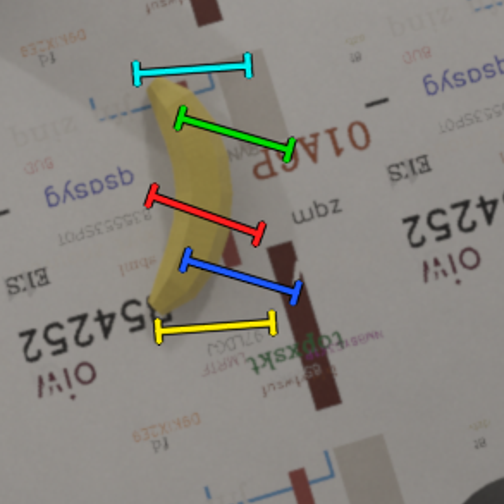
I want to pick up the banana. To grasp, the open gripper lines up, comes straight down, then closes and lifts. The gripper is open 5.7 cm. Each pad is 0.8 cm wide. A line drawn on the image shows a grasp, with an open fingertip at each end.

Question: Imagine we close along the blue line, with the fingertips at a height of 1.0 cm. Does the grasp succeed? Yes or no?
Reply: No
